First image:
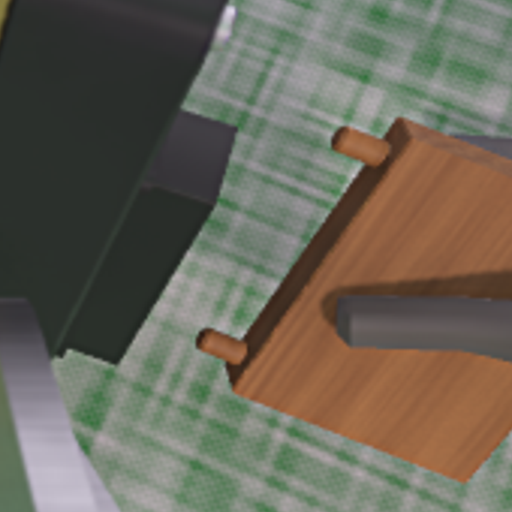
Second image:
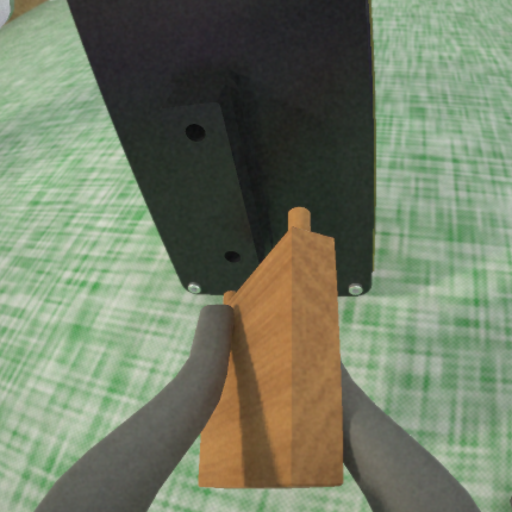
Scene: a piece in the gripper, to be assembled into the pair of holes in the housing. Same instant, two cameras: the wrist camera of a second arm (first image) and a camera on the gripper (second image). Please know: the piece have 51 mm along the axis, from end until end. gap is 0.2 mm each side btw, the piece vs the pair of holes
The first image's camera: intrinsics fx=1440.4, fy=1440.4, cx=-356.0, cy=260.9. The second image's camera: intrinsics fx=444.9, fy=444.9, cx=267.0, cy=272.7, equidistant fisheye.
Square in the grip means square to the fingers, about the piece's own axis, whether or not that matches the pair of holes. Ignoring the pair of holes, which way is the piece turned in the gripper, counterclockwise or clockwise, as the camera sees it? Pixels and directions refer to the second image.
It's turned clockwise in the gripper.

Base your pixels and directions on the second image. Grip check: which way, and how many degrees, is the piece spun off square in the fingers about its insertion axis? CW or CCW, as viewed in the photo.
CW 22°

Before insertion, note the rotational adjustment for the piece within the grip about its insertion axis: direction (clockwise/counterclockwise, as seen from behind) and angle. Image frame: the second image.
Counterclockwise, 22°

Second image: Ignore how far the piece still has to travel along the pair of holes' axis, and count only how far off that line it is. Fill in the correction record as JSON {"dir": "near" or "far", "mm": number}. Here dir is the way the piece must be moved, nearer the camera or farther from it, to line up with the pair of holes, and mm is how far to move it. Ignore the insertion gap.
{"dir": "near", "mm": 1.1}

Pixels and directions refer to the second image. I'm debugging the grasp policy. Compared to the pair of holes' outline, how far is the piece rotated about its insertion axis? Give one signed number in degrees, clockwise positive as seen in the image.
33°

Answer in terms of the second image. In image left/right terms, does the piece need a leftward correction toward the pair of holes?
Yes

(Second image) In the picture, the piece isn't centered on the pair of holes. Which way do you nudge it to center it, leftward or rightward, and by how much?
Leftward, 13.8 mm

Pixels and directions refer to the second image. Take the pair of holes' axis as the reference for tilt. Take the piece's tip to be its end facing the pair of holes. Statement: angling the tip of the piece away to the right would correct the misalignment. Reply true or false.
true

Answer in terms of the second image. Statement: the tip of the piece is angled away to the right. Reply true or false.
false

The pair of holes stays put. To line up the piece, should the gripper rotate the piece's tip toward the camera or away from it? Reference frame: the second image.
Rotate the tip 10° away from the camera.

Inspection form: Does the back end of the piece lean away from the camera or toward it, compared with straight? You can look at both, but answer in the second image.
The back end leans 10° away from the camera.

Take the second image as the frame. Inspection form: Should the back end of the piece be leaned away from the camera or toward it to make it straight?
The back end should be leaned 10° toward the camera.
